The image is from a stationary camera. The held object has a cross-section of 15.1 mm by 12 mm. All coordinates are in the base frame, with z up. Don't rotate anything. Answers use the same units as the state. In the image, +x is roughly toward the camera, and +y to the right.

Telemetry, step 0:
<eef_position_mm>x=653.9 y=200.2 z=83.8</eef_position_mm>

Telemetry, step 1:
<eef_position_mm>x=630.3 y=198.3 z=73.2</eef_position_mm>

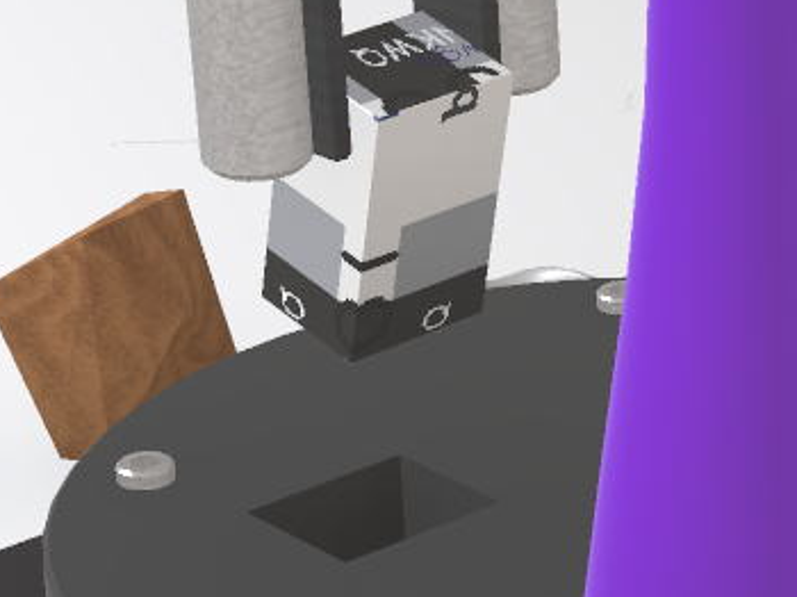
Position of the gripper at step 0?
x=653.9 y=200.2 z=83.8
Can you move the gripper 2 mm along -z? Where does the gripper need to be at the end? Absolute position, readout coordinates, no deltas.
x=630.3 y=198.3 z=71.2
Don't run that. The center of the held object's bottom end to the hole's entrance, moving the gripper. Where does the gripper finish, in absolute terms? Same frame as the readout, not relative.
x=630.8 y=197.3 z=53.8
